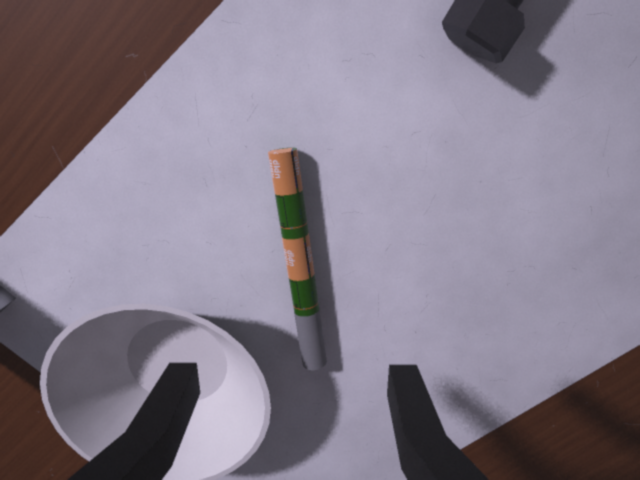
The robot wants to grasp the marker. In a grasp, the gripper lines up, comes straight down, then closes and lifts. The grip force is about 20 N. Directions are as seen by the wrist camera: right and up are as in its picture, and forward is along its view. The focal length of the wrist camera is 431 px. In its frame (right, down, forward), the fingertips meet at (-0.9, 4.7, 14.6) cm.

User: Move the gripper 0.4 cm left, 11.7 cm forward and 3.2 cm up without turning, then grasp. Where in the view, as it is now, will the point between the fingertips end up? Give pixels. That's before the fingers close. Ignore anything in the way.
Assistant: (299, 264)

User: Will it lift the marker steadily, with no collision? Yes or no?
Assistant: Yes

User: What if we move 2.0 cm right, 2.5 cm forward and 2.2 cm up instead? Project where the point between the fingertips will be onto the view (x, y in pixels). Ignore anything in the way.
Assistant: (347, 303)

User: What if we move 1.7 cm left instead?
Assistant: (243, 379)

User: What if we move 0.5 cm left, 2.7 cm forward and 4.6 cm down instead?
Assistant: (284, 471)

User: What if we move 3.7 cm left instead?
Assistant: (183, 379)
